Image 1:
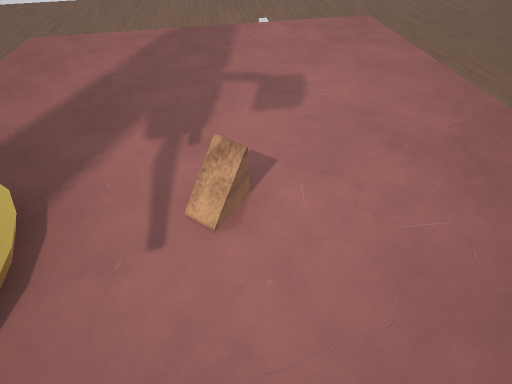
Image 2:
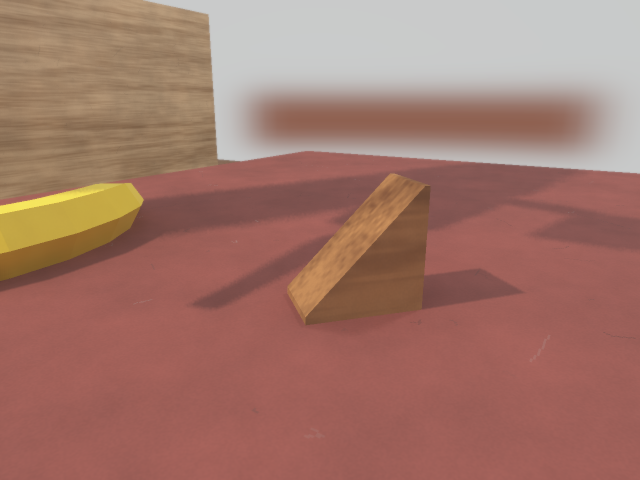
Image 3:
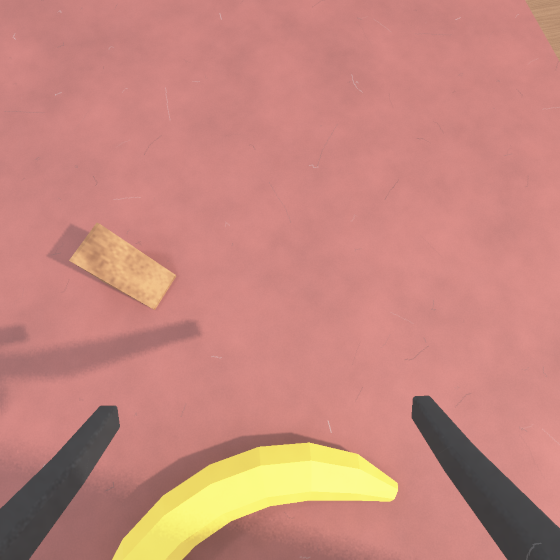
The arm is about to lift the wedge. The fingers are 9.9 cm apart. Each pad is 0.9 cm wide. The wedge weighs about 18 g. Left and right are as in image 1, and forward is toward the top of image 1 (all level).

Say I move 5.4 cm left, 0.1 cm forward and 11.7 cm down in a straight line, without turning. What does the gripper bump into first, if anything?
The banana
